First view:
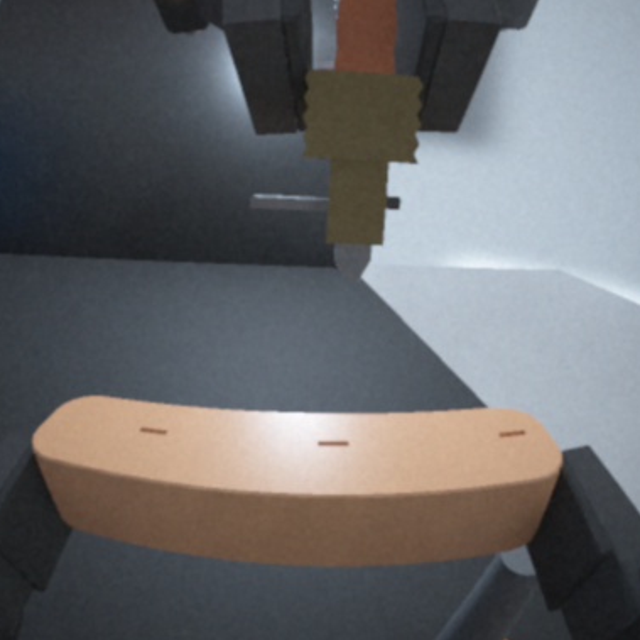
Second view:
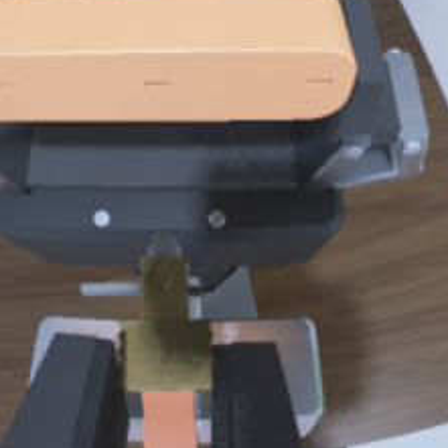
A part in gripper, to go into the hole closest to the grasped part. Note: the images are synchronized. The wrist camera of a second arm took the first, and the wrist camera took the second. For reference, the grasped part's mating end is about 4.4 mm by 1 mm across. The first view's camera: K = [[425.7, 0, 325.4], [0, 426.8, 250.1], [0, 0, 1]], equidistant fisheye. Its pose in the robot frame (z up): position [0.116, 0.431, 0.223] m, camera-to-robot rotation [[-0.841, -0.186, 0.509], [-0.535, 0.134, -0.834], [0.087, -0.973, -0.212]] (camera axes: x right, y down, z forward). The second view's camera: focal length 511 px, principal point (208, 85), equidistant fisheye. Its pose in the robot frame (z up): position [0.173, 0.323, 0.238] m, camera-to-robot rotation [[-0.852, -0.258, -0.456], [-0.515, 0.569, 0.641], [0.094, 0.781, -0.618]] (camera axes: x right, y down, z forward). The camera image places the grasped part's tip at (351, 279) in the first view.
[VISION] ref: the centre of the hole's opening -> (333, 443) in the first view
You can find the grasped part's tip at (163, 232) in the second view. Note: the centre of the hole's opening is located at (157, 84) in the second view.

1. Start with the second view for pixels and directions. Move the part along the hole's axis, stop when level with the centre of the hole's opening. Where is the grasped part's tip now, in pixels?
(169, 93)
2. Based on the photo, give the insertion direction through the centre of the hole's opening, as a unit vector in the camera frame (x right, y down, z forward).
[-0.01, -0.78, 0.63]
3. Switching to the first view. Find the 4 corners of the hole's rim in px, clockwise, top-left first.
(317, 440), (349, 441), (349, 446), (317, 445)
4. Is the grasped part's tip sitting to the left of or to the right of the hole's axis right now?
Right
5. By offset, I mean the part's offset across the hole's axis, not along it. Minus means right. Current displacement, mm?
-2.0 mm
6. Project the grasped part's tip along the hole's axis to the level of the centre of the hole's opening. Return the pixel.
(346, 454)
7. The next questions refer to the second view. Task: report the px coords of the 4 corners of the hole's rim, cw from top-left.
(143, 82), (170, 81), (171, 86), (144, 86)
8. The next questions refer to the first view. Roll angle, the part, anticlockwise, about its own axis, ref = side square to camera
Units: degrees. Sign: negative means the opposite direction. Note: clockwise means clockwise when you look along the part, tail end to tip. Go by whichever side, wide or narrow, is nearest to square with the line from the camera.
3
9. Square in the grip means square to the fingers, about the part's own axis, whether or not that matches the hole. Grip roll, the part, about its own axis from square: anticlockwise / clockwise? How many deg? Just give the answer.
0 deg
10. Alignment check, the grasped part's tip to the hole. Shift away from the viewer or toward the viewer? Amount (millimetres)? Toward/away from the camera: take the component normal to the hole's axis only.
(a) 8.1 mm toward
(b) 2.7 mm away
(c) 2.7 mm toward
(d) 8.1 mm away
b
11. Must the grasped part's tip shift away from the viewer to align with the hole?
Yes
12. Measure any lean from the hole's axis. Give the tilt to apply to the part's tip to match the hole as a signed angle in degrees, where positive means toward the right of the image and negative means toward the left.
+3°
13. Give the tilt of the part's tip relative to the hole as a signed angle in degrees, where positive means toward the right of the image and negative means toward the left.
-3°
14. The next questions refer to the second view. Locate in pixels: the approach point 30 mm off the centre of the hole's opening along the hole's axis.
(148, 247)
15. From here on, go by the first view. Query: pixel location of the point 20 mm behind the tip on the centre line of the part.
(361, 111)
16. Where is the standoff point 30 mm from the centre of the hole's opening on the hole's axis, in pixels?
(335, 246)
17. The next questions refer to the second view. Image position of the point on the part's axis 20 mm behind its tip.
(167, 363)
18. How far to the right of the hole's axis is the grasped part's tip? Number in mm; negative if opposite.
2.2
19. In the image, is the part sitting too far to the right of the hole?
Yes
